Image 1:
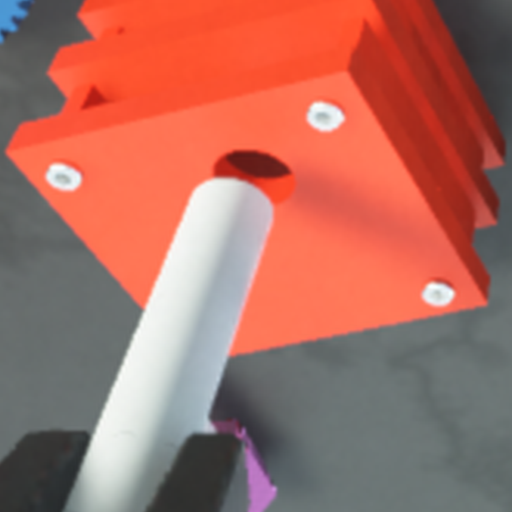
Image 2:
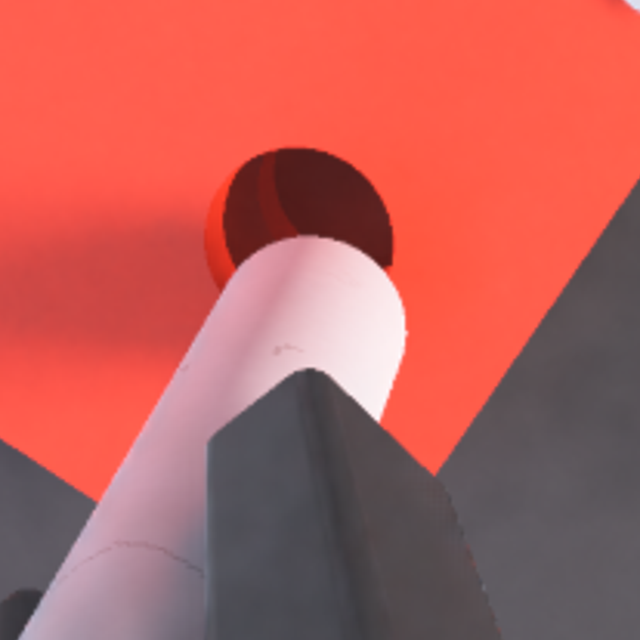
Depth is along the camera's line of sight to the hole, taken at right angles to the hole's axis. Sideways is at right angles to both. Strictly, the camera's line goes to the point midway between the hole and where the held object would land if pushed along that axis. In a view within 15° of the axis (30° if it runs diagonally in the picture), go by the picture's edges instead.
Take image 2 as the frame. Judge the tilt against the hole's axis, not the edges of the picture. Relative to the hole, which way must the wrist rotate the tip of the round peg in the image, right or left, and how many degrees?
Right, 3 degrees

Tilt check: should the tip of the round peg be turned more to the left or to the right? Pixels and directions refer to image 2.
right

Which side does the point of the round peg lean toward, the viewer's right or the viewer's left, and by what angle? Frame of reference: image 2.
The viewer's left, 3°

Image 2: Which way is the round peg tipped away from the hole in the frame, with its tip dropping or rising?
rising

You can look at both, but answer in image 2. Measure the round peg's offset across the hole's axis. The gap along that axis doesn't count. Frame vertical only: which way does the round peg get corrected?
Toward the top

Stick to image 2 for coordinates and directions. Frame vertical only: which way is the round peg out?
Toward the bottom

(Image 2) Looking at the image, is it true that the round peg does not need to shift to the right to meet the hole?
Yes
